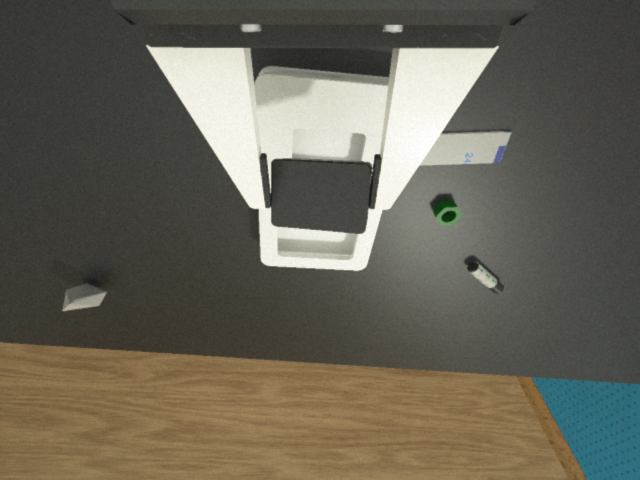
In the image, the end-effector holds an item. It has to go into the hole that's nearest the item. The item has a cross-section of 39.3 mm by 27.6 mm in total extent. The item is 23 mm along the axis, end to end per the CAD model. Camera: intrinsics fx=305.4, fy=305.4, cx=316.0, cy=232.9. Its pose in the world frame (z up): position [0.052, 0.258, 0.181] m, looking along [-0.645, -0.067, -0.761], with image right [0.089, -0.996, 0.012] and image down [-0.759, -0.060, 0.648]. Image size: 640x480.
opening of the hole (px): (327, 155)
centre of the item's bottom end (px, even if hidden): (327, 190)
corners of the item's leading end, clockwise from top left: (288, 159), (371, 163), (366, 221), (287, 214)
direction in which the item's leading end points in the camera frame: [0.19, -0.25, 0.95]
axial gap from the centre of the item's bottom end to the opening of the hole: 4.3 cm
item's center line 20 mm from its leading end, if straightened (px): (329, 216)
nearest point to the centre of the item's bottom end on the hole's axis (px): (331, 197)
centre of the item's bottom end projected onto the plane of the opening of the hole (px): (324, 149)

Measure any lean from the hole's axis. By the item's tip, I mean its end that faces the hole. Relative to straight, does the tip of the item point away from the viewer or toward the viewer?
away

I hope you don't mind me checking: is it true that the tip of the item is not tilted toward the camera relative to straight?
Yes

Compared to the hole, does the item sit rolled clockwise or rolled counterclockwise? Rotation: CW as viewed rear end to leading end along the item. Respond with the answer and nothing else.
counterclockwise

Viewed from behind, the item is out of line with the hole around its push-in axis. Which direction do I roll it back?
Clockwise

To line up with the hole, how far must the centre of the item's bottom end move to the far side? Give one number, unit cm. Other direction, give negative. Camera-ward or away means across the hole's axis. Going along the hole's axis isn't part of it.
0.4

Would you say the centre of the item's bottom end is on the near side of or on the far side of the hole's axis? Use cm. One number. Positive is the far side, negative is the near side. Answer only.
-0.4

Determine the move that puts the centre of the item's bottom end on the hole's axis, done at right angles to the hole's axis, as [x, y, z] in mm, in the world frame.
[-3.7, -2.2, 0.0]

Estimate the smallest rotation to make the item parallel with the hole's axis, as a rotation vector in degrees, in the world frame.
[14, -24, 0]

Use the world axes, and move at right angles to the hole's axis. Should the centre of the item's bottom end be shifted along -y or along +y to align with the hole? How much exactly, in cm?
-y, 0.2 cm

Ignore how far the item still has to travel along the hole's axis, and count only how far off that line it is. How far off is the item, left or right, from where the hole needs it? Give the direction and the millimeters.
1 mm left

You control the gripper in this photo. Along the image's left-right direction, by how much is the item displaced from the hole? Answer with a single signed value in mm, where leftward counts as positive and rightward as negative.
+1 mm
